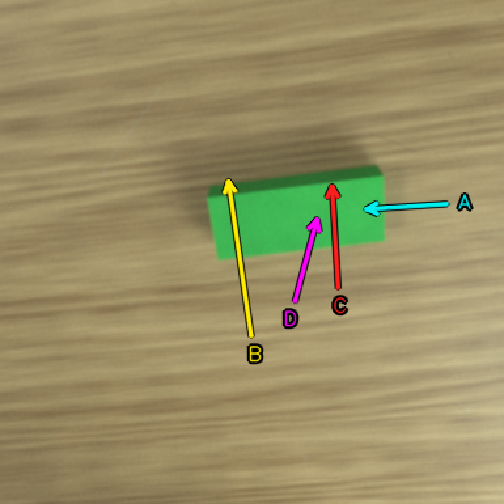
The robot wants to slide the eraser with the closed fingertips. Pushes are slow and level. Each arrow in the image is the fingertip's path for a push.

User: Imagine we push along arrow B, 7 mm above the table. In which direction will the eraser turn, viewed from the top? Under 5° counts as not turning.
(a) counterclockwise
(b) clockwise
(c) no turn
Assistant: b

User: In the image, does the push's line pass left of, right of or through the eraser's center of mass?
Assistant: Left of it

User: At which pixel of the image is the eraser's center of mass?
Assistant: (296, 213)

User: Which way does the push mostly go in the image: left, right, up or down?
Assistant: up

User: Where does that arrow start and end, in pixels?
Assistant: From (251, 336) to (228, 181)
